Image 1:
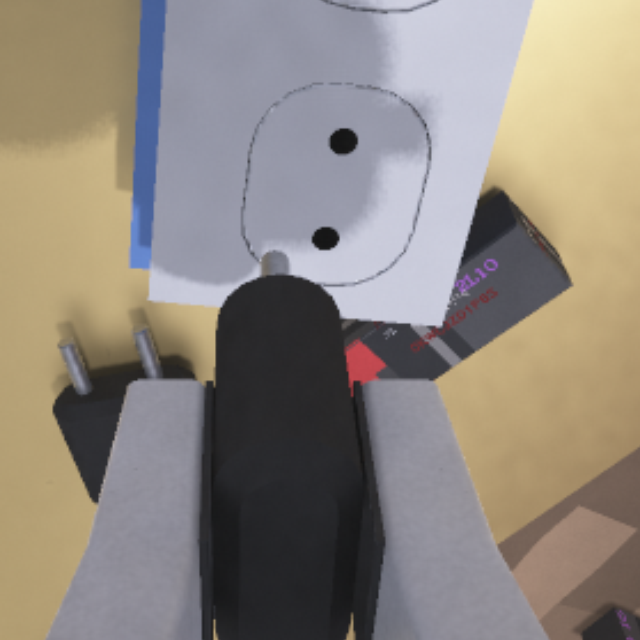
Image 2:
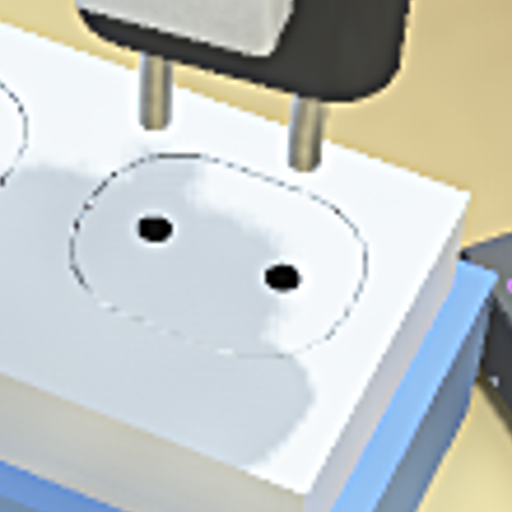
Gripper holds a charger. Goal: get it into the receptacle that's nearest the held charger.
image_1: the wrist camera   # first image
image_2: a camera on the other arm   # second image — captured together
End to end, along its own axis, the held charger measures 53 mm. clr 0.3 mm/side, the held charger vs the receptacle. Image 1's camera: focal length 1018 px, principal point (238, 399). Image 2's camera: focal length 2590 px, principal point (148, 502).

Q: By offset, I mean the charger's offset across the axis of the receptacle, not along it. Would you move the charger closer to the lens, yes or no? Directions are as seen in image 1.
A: Yes

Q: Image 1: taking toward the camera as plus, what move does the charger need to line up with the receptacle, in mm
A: +1.6 mm

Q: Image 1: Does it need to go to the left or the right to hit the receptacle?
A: right

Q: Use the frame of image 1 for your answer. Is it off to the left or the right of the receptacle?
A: left

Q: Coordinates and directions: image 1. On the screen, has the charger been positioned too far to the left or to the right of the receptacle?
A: It has been positioned too far to the left.

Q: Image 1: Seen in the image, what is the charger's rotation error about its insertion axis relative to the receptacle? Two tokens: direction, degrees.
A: anticlockwise 6

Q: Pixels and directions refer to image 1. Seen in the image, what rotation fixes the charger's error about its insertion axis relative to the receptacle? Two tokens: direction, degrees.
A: clockwise 6
